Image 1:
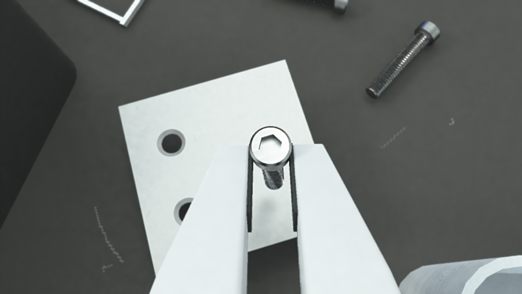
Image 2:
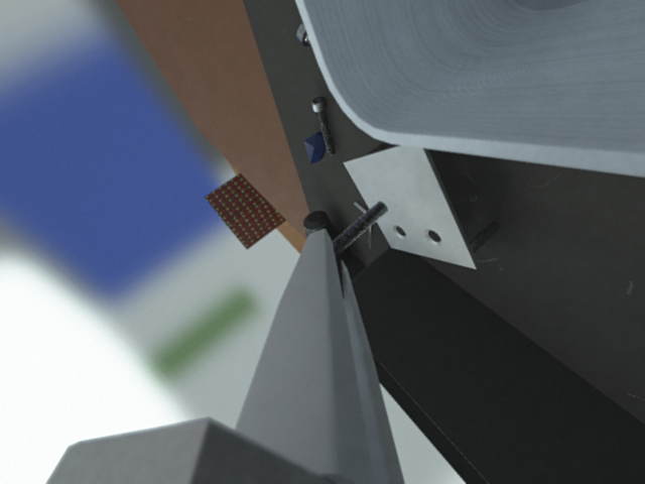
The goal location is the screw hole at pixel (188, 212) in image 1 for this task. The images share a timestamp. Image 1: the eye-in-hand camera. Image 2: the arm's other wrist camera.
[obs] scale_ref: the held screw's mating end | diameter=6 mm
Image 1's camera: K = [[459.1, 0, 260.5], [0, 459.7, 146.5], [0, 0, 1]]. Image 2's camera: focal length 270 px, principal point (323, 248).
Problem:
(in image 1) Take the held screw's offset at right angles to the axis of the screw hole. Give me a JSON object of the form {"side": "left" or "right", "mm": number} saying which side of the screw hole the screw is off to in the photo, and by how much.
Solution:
{"side": "right", "mm": 28.1}

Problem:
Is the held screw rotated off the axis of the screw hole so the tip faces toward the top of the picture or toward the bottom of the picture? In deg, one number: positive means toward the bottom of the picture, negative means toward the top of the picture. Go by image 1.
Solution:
-1

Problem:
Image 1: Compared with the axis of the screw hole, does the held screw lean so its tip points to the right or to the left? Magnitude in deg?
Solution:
right, 1 deg

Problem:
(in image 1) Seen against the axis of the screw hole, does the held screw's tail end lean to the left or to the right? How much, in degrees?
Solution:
left, 1 deg

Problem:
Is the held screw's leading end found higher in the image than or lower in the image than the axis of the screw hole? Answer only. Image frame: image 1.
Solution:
higher

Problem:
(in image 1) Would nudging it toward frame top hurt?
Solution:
Yes
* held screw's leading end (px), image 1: (274, 180)
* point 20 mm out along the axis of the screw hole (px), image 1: (176, 202)
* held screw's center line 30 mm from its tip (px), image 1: (271, 155)
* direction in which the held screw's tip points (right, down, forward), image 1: [0.05, 0.27, 0.96]
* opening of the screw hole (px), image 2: (433, 237)
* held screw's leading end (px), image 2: (383, 206)
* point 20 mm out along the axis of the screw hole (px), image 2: (403, 264)
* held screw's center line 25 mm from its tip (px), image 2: (339, 244)
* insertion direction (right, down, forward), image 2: [0.76, -0.61, 0.21]
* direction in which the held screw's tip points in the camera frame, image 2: [0.74, -0.64, 0.21]
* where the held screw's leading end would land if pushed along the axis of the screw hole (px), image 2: (409, 185)
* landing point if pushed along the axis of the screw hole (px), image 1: (274, 190)
